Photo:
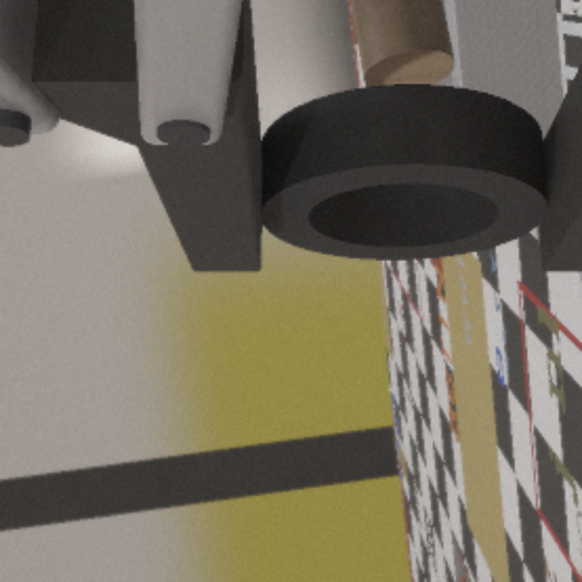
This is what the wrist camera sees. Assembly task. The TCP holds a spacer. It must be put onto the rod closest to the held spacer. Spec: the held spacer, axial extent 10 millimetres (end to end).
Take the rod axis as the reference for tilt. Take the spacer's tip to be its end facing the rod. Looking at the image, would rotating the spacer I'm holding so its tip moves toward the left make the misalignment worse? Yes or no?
No

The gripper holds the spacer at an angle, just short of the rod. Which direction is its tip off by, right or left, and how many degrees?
Right, 8 degrees

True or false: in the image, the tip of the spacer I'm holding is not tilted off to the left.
True

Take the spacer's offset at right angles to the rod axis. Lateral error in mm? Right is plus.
-3 mm

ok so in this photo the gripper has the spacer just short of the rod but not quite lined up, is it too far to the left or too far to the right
too far to the left
